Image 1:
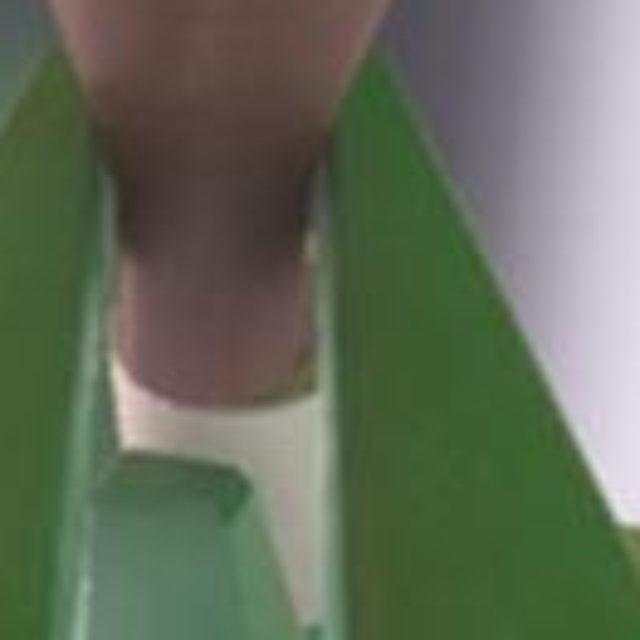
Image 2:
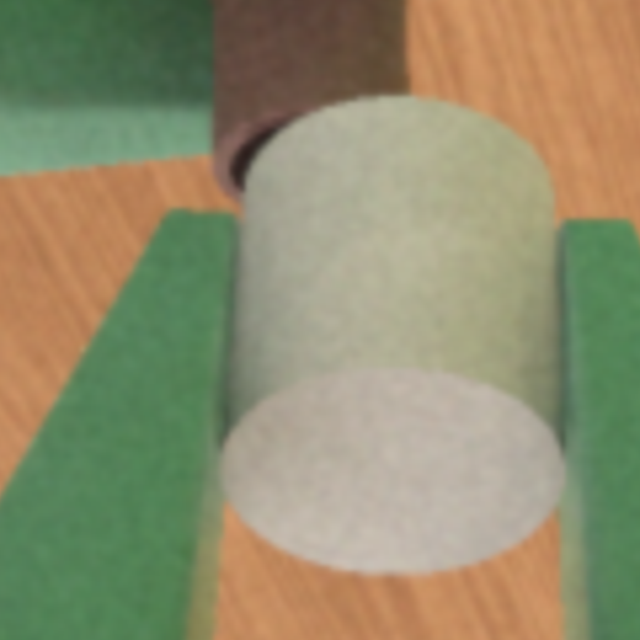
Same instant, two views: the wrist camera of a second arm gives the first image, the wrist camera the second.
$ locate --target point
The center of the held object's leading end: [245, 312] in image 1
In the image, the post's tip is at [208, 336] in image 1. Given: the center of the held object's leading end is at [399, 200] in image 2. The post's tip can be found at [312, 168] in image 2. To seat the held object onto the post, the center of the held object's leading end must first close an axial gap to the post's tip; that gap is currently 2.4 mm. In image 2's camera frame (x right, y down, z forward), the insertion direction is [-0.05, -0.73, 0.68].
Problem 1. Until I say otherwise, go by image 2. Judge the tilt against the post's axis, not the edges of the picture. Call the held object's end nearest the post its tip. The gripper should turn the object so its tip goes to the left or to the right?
So the tip goes to the left.

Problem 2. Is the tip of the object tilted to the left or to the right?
The tip is tilted to the right.

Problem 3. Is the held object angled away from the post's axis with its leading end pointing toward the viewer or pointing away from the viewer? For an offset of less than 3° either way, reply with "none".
away

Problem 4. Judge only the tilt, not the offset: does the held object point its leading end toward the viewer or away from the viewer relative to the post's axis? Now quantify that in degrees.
away, 8.4°

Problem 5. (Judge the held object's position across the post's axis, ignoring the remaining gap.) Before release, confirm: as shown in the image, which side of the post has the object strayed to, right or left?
Right

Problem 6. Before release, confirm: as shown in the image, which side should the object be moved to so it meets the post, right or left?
Left
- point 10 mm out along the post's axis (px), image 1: [205, 451]
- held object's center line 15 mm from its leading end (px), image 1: [264, 497]
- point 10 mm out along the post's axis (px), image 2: [314, 329]
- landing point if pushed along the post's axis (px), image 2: [397, 162]
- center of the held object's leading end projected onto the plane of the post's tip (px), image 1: [246, 284]
